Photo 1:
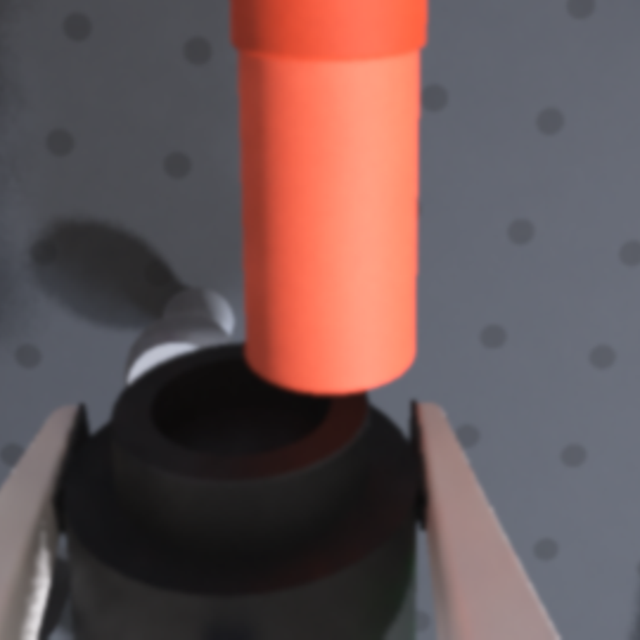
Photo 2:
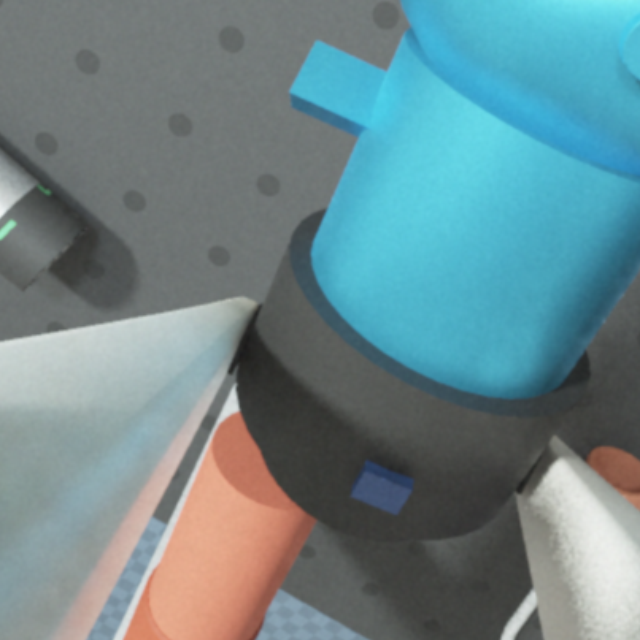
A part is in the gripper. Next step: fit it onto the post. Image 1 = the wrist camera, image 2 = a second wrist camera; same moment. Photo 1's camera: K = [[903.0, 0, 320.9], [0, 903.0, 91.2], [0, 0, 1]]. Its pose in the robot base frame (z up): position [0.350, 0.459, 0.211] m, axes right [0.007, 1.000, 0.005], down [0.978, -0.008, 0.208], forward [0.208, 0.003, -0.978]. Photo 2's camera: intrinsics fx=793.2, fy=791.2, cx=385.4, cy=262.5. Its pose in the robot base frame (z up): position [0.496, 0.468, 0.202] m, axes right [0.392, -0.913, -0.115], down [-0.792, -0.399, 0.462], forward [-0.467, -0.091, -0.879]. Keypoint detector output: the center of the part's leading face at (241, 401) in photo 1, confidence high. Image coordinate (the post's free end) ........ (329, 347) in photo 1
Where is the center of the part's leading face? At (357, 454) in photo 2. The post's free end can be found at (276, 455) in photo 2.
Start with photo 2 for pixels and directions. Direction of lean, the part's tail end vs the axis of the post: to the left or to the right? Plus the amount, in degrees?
0°
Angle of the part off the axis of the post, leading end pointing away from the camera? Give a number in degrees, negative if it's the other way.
0
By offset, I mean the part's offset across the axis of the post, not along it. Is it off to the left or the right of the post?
right
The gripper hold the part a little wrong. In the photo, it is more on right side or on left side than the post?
Right side
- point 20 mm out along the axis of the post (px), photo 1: (330, 488)
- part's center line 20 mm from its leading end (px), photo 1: (245, 539)
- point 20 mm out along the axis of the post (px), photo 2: (320, 364)
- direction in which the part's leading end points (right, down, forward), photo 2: [-0.39, 0.79, 0.47]
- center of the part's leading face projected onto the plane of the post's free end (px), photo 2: (340, 484)
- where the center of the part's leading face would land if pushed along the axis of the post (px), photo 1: (240, 350)
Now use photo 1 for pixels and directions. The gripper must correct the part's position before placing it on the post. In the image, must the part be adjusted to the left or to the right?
To the right
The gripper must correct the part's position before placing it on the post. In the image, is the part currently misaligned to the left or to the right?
To the left
